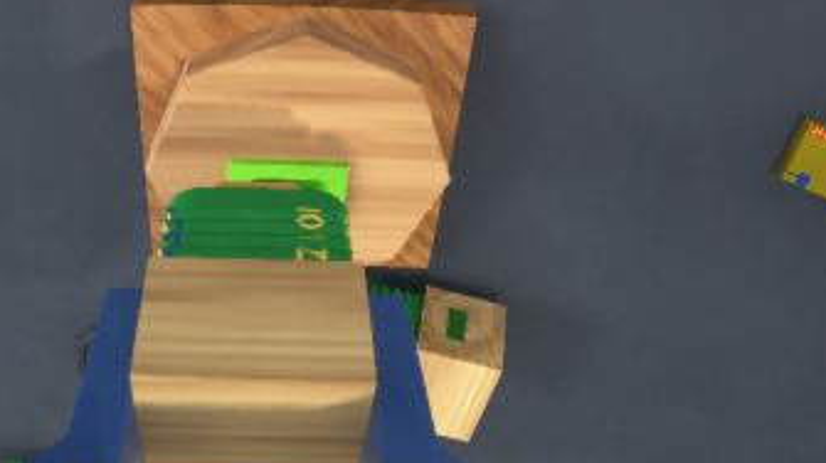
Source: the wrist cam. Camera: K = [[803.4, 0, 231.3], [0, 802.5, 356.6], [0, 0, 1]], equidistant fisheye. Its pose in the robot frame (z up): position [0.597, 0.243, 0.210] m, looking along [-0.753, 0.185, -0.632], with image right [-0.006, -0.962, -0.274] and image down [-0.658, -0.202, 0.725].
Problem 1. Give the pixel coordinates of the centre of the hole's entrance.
(287, 191)

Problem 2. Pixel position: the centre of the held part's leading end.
(257, 194)

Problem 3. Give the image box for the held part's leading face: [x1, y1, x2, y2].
[210, 181, 304, 207]

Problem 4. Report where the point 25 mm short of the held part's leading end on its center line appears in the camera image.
(256, 267)

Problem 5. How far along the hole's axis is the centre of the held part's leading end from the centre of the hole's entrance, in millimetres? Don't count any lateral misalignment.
29.8 mm

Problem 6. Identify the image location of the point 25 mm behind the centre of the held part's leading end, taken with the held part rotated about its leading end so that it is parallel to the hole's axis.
(256, 267)

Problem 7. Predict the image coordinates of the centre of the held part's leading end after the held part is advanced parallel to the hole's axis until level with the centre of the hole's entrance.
(258, 125)

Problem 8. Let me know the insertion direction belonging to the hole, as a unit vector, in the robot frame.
[0.00, 0.24, -0.97]

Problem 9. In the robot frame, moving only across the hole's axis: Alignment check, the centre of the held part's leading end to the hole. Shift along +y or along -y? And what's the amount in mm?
7.9 mm -y

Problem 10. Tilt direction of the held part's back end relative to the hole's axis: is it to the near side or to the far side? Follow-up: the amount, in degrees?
0°

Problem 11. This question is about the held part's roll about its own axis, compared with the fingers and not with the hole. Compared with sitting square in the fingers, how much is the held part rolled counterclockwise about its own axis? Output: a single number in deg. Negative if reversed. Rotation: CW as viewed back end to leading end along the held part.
0

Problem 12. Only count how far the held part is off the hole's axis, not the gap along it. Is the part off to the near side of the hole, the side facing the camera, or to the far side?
near

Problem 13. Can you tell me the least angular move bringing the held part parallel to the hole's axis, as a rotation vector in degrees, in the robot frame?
[0, 0, 0]

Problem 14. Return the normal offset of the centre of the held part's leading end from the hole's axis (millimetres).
23.0
